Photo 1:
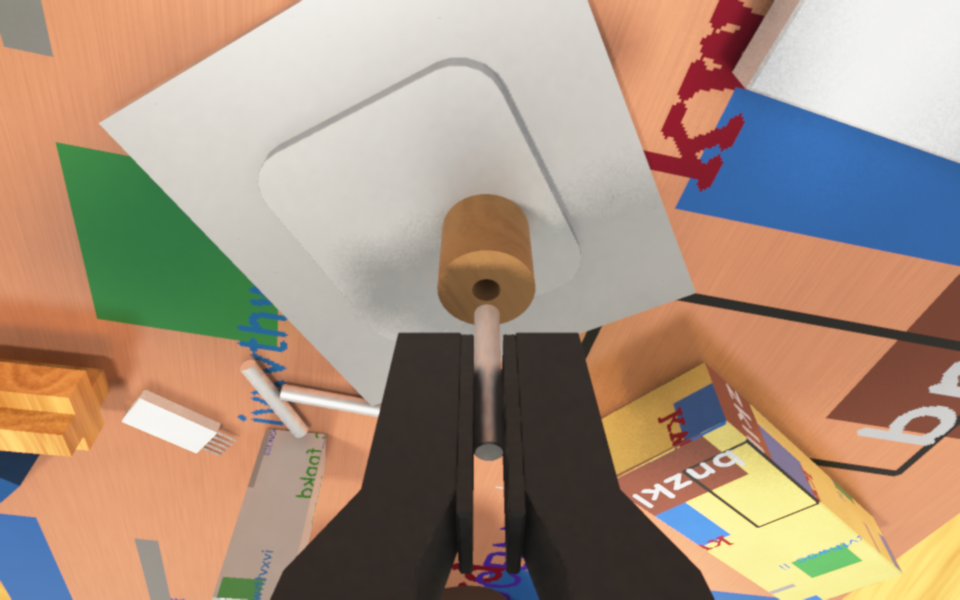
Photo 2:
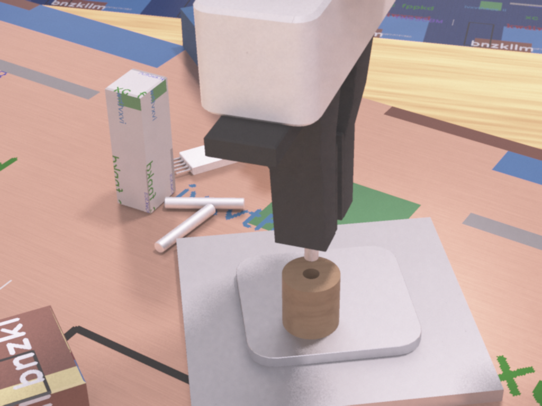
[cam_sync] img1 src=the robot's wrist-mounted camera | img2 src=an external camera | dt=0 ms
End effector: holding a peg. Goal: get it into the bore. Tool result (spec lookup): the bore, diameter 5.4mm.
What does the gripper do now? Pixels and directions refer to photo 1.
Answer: It's lined up and straight, so guide it straight in.

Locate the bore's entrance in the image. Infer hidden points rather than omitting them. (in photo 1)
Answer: (486, 290)

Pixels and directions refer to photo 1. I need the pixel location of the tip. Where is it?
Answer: (486, 313)

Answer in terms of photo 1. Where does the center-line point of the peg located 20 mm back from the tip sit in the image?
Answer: (488, 395)

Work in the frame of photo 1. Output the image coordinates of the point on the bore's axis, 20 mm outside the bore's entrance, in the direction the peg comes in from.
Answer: (487, 367)

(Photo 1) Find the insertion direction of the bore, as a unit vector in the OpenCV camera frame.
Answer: [0.00, -0.65, 0.76]

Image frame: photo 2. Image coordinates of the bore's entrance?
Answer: (311, 273)

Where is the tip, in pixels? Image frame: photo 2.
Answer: (311, 257)

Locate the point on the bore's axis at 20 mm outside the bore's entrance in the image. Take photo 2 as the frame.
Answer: (311, 222)

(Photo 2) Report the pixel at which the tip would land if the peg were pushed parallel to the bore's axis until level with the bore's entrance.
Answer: (311, 273)

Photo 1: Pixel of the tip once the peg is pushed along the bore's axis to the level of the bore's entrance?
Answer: (486, 290)

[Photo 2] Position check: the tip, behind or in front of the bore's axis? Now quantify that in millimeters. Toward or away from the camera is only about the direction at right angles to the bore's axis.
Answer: 0.1 mm in front
